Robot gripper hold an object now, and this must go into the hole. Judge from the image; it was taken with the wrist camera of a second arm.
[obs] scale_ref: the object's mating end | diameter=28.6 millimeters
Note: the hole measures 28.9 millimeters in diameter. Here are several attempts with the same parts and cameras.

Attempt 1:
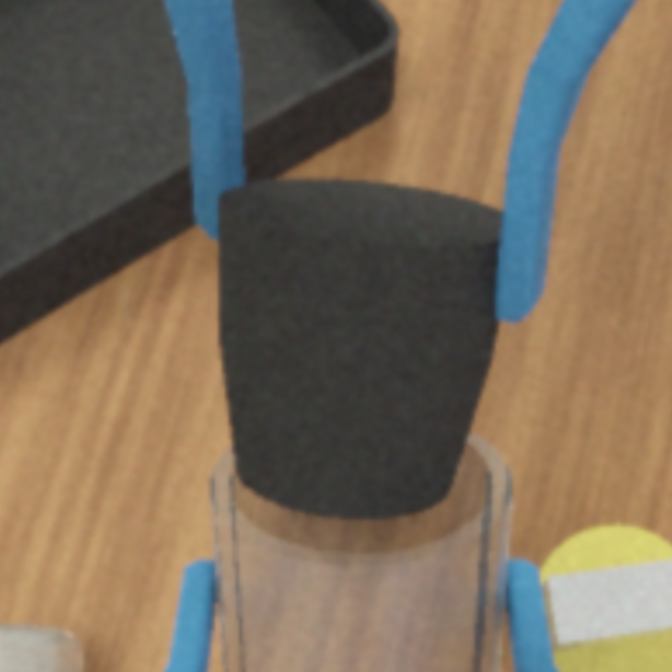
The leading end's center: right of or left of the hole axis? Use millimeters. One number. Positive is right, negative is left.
-1.9
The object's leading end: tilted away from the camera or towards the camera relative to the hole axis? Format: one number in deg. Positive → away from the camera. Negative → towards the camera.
-8
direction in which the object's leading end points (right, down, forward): [-0.09, 0.93, 0.35]
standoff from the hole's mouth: 2.1 mm

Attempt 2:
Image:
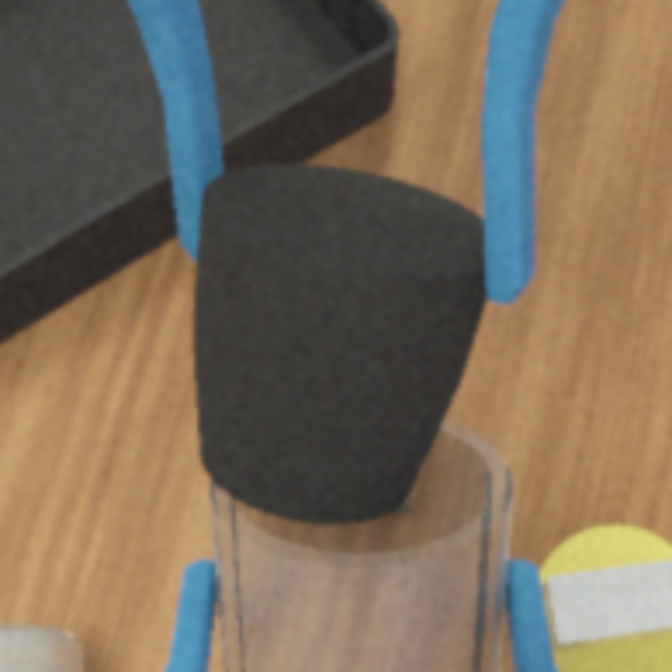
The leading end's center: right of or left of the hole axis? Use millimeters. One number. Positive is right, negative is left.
-5.9
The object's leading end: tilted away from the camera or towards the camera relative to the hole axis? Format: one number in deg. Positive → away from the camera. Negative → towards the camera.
0
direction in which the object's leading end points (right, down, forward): [-0.18, 0.87, 0.46]
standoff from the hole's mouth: 2.3 mm

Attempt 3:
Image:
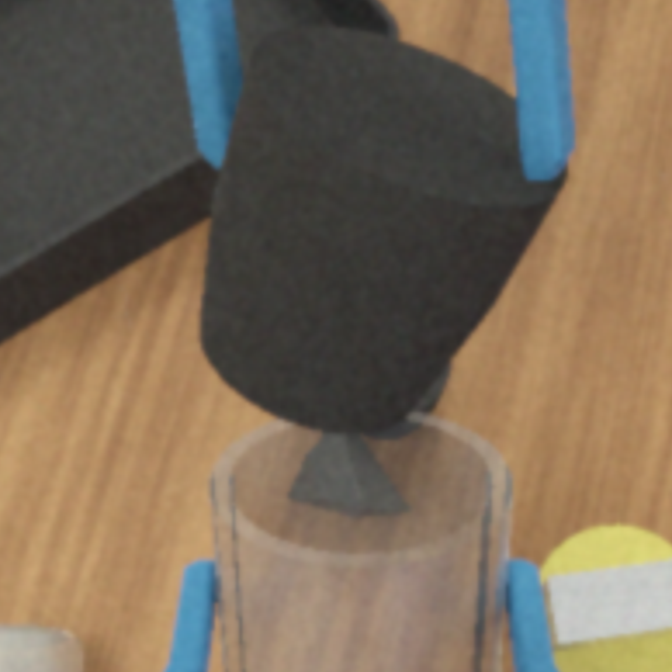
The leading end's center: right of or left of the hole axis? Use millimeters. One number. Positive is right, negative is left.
-5.1
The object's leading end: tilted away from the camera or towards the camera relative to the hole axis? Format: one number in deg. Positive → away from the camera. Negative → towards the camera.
11
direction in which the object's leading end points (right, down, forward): [-0.33, 0.74, 0.59]
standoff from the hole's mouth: 17.6 mm

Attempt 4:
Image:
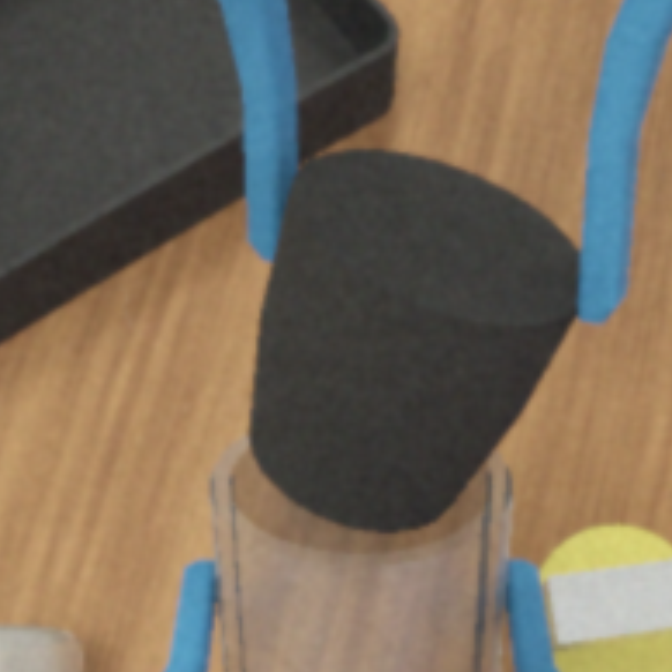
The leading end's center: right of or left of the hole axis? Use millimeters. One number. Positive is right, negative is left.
-0.7
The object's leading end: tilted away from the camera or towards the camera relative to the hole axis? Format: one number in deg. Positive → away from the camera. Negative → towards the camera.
8
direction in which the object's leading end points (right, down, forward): [-0.30, 0.76, 0.57]
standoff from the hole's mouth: 4.0 mm
